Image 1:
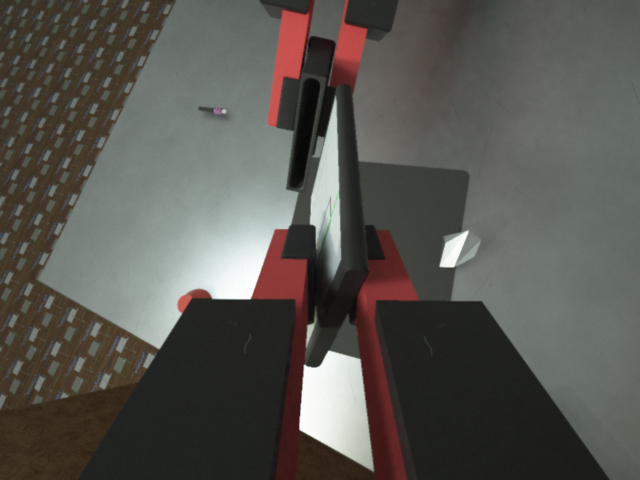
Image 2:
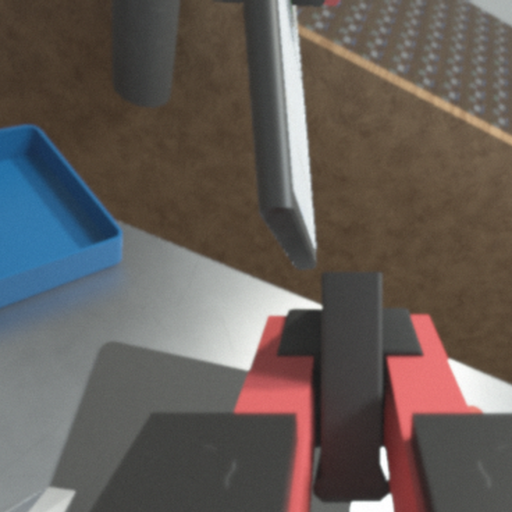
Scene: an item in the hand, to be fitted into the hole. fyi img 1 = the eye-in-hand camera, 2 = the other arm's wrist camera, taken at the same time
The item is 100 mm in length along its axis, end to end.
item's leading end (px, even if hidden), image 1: (329, 147)
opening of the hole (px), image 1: (303, 141)
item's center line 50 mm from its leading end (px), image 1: (329, 217)
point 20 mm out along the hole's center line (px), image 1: (298, 163)
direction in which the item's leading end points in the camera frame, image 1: [0.02, -0.75, 0.66]
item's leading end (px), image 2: (295, 248)
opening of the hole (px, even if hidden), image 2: (348, 293)
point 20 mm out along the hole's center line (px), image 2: (348, 220)
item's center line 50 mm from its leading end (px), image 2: (279, 58)
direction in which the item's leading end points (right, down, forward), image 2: [0.08, 1.00, -0.03]
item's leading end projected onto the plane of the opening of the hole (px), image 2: (295, 290)
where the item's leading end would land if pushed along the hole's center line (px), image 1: (330, 135)
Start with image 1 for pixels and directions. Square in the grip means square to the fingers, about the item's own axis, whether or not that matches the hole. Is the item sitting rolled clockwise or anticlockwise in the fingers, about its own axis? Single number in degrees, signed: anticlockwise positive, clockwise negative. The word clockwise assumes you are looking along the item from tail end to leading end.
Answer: -12
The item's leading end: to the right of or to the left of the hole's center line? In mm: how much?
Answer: right, 13.8 mm
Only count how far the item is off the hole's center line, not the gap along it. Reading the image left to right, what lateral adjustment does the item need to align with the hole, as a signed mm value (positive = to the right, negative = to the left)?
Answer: -13.8 mm
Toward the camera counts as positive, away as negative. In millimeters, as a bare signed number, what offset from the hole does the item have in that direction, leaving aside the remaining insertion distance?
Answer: 6.8
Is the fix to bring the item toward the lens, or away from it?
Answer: Away from the lens, 6.8 mm.
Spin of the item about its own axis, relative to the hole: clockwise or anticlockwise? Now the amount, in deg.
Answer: clockwise, 1°
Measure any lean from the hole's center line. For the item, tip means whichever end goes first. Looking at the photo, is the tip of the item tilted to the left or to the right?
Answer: To the left.
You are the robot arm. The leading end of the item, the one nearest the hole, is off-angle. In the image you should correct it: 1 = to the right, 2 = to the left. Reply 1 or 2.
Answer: 1
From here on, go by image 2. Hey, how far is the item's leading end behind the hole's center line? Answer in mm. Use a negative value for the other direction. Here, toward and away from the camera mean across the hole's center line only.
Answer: -6.3
